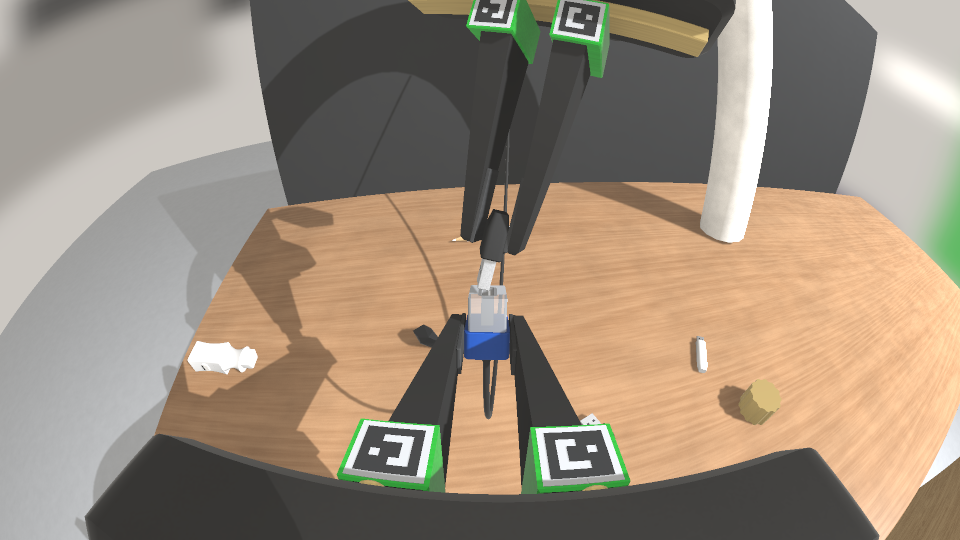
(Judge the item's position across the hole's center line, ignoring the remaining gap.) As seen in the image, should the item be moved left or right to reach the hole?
Right
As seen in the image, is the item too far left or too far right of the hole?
Too far left
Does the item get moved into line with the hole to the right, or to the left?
right
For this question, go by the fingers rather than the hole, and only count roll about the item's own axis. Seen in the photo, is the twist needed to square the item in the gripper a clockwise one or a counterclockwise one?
It's a clockwise twist.
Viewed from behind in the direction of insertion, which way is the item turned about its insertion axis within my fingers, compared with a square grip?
Anticlockwise
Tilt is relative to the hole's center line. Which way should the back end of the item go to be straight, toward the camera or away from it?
Away from the camera, by 6°.
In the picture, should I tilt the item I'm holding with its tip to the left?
No
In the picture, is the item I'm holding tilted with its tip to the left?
Yes
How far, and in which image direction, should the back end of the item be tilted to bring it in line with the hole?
13° to the left
